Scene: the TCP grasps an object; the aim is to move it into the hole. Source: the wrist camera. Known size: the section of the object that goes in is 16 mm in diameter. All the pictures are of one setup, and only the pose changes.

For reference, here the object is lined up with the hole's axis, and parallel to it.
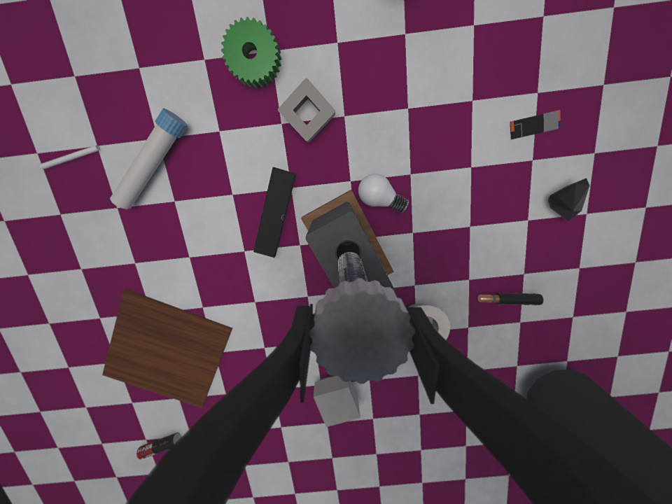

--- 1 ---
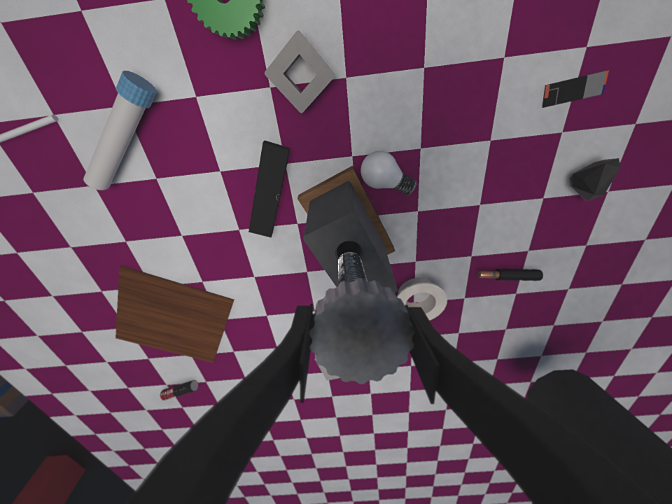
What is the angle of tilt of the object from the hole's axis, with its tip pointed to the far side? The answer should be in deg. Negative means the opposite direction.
15.7
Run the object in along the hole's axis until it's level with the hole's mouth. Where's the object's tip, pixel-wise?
(348, 252)
